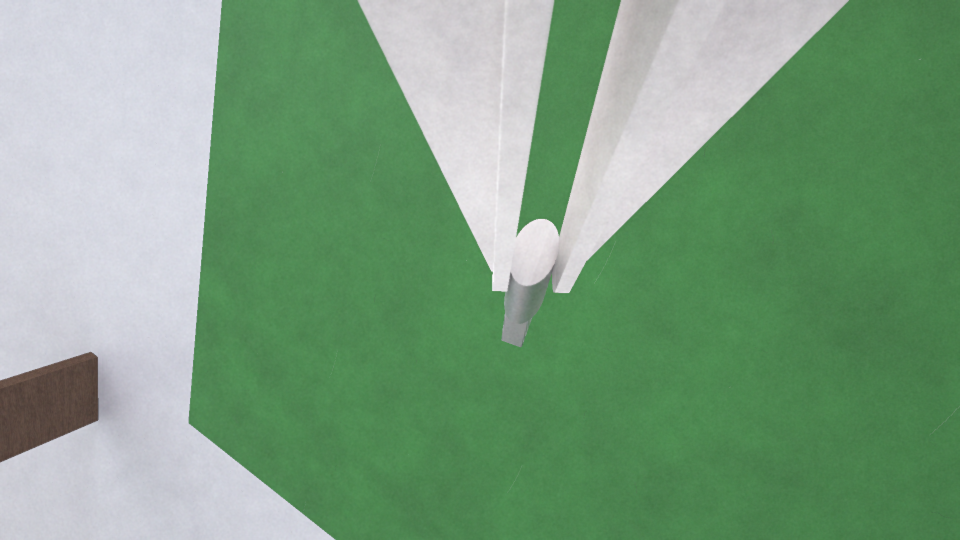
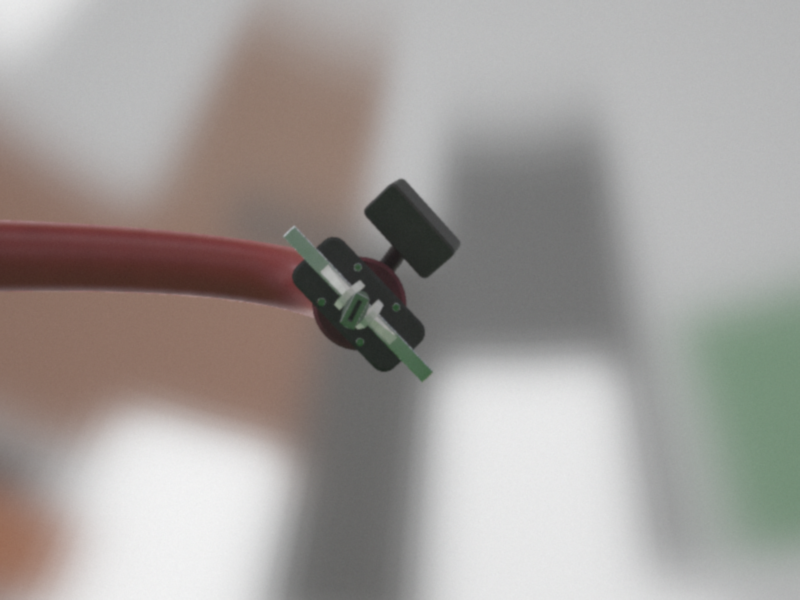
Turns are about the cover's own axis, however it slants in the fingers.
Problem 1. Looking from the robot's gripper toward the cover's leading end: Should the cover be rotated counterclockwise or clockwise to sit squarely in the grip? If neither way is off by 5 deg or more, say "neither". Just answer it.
Counterclockwise
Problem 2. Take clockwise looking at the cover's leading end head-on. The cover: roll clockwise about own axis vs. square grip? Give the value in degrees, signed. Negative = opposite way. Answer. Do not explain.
-19
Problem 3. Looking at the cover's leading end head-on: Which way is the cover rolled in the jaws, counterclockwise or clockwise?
Counterclockwise
